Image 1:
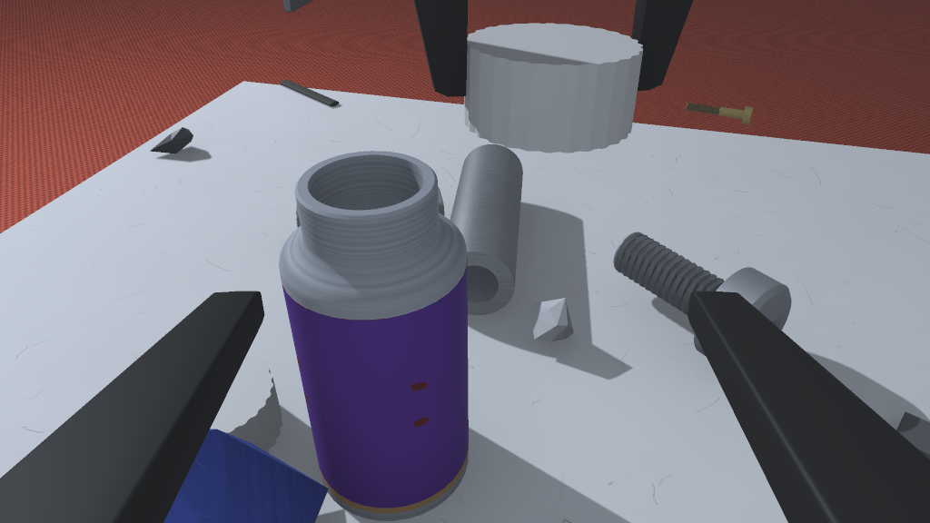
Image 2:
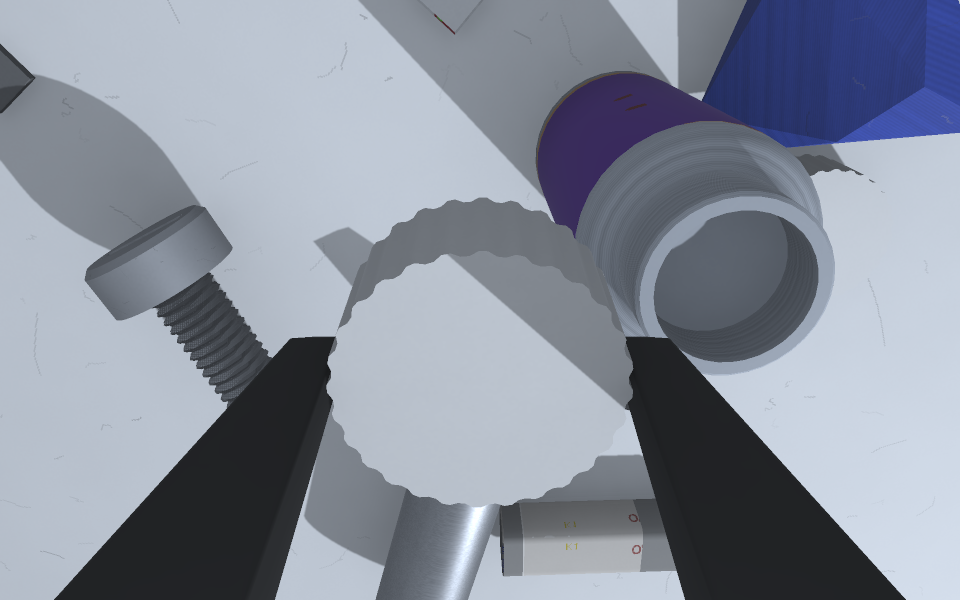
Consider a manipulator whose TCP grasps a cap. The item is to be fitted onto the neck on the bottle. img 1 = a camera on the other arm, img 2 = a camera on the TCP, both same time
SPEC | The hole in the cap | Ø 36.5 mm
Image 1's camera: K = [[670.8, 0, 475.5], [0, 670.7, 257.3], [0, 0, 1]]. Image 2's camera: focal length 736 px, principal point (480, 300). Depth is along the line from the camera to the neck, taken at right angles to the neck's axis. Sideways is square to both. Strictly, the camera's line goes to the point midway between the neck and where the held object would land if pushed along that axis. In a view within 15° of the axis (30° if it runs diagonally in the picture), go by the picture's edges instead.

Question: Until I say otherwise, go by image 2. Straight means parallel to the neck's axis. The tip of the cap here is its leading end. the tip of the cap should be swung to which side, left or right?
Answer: left
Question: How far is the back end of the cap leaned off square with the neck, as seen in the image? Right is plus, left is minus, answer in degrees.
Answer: -3°
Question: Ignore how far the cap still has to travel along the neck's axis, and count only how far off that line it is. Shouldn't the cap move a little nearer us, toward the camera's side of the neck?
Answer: No
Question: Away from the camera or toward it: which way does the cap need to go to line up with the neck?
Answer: away
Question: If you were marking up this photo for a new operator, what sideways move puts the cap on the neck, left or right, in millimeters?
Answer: Right, 40 mm
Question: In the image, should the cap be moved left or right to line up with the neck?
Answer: Right
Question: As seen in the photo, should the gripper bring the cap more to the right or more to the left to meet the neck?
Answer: It should bring it more to the right.
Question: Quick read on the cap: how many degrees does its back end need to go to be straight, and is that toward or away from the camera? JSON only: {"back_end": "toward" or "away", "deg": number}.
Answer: {"back_end": "toward", "deg": 2}
